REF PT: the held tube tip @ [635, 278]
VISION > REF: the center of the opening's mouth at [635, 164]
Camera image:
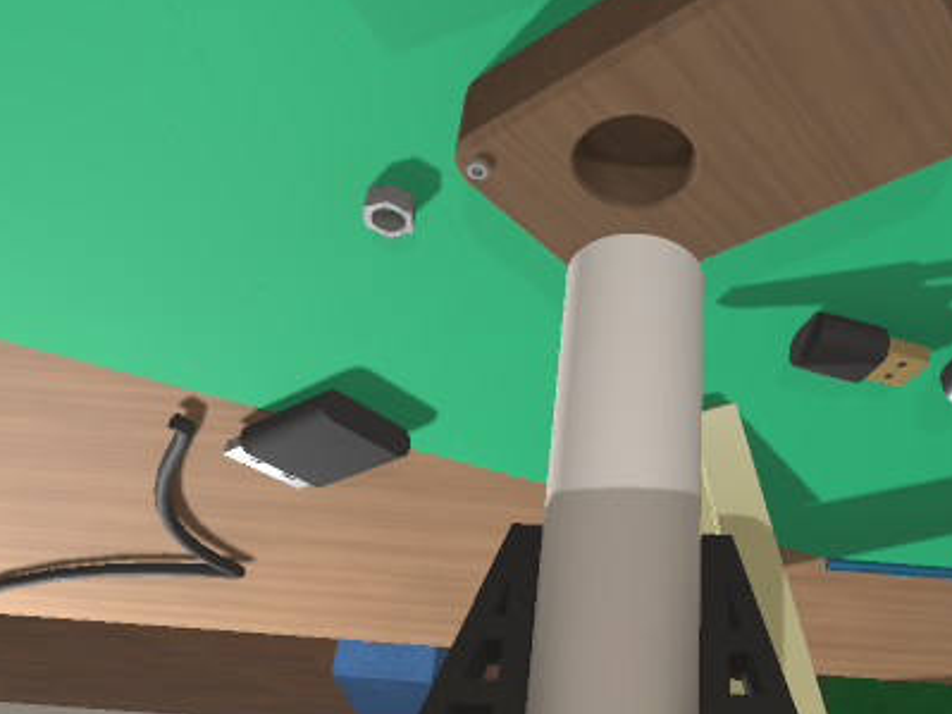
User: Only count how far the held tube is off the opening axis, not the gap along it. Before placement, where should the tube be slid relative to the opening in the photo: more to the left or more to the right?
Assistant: It should be slid more to the left.
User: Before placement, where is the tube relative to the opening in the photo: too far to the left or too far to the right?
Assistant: It's too far to the right.
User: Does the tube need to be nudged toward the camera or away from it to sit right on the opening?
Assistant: Away from it
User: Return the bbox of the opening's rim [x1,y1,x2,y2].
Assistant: [574, 117, 696, 206]
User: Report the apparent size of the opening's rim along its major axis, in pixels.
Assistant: 122
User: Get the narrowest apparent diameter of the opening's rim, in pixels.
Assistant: 88
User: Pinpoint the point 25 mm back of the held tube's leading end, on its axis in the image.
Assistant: [627, 424]
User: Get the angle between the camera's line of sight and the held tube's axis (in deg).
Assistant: 52.0
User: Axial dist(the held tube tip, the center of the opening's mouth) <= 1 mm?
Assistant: no
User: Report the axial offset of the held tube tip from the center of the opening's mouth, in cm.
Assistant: 3.0
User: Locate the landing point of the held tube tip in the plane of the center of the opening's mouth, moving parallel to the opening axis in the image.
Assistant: [642, 132]
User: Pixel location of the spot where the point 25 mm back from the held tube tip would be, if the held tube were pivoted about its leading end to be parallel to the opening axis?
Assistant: [627, 424]
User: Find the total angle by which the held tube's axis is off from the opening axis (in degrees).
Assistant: 0.0
